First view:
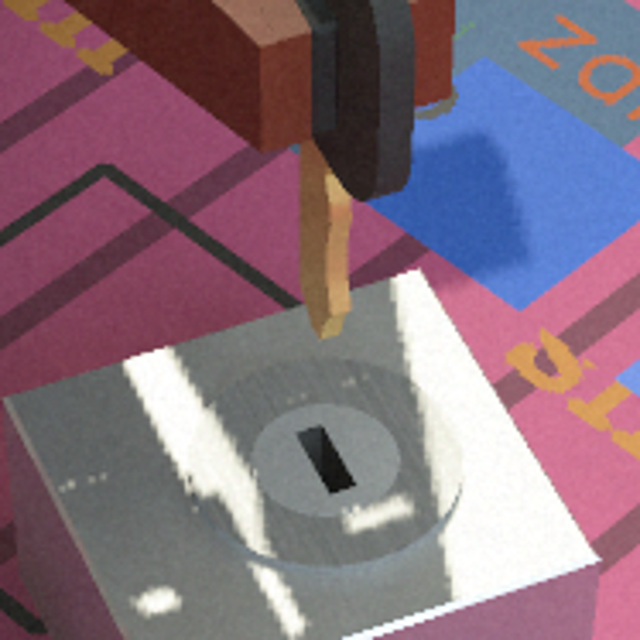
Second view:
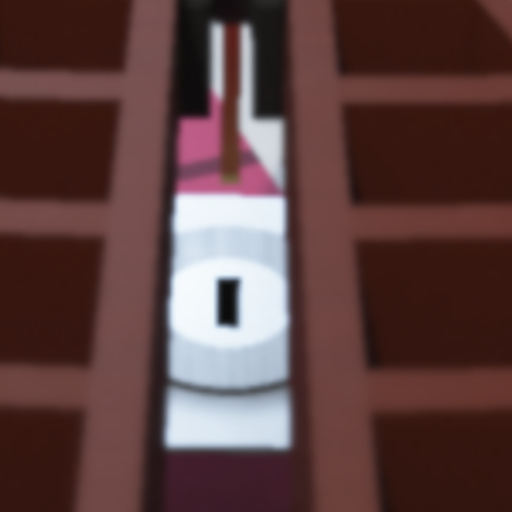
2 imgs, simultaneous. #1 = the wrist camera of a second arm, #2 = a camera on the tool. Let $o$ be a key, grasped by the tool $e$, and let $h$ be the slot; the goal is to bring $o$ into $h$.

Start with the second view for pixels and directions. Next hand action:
It's lined up and straight, so guide it straight in.
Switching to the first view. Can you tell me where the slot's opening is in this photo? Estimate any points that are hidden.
(325, 459)
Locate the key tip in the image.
(325, 328)
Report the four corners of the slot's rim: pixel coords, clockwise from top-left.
(294, 433), (321, 424), (357, 486), (329, 495)
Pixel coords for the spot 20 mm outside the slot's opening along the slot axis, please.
(327, 299)
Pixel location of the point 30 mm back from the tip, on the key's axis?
(328, 57)
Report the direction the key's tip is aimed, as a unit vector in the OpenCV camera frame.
[-0.02, 0.58, 0.82]
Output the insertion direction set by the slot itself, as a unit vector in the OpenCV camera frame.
[-0.02, 0.58, 0.81]
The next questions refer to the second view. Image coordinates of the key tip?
(230, 177)
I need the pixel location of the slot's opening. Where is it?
(228, 302)
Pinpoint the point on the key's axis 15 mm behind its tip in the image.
(231, 48)
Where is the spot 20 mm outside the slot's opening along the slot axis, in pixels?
(230, 146)
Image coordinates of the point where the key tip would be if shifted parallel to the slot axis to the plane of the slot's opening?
(228, 303)
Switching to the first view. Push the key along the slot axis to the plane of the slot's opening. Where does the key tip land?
(324, 458)
